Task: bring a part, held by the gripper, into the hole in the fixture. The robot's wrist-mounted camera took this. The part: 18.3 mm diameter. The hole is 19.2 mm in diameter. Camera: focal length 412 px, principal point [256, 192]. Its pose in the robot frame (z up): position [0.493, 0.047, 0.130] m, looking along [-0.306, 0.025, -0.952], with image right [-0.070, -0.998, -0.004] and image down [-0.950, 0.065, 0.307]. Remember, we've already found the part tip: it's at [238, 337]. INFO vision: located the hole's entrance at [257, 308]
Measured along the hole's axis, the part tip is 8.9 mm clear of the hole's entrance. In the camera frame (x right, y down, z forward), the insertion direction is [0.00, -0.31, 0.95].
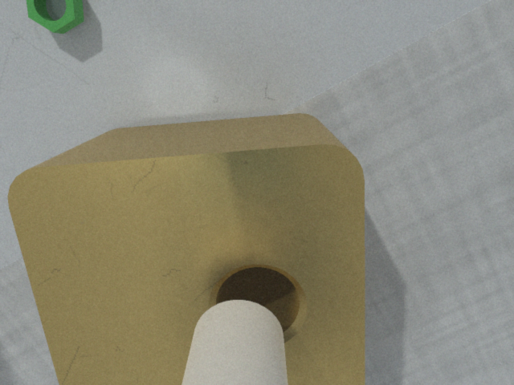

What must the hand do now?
Shift the part 4 mm to the right and 1 mm nearer to the camera. Then guide it straight in.
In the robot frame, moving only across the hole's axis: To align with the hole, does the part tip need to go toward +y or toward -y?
-y
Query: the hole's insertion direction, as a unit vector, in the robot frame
[0.00, 0.00, -1.00]
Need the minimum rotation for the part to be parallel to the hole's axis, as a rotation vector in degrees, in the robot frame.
[0, 0, 0]
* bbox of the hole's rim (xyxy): [215, 270, 300, 344]
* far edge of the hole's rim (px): [256, 344]
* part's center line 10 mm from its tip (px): [236, 372]
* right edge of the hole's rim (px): [300, 310]
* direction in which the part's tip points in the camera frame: [0.00, -0.31, 0.95]
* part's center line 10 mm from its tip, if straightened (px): [236, 372]
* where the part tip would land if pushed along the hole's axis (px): [240, 312]
